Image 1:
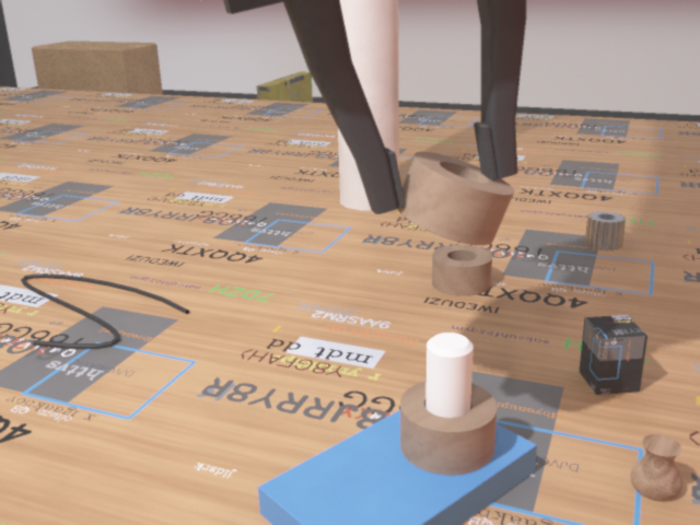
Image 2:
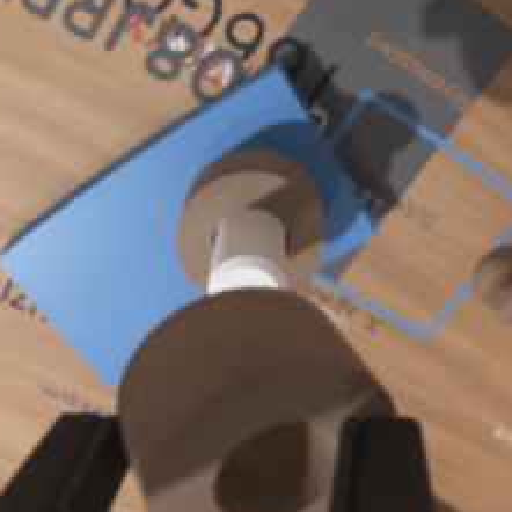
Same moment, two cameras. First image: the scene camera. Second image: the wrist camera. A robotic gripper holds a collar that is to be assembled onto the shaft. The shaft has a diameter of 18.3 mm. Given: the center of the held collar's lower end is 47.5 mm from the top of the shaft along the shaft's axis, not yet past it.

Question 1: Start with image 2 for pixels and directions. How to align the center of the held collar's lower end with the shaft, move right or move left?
Right

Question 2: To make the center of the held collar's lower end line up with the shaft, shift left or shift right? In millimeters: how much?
Right, 2 mm

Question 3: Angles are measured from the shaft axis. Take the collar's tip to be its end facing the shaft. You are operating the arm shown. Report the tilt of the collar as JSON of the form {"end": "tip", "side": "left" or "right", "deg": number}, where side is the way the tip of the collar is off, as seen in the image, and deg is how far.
{"end": "tip", "side": "left", "deg": 20}

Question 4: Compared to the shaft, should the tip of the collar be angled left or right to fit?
Right.

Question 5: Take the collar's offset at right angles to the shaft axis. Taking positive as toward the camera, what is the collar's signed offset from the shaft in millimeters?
+8 mm

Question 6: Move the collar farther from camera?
Yes

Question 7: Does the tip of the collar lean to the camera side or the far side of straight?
It leans to the camera side, by 2°.

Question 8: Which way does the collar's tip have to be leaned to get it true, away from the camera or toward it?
Away
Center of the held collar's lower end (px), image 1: (444, 222)
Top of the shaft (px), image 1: (450, 341)
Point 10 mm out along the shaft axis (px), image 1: (450, 318)
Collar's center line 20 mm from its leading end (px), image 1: (463, 173)
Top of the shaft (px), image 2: (247, 295)
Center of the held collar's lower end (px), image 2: (233, 391)
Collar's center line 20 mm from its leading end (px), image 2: (277, 472)
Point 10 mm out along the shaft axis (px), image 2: (246, 317)
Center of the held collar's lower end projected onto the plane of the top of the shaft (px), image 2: (241, 265)
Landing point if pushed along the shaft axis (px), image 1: (441, 332)

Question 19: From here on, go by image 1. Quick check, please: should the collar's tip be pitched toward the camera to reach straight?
No
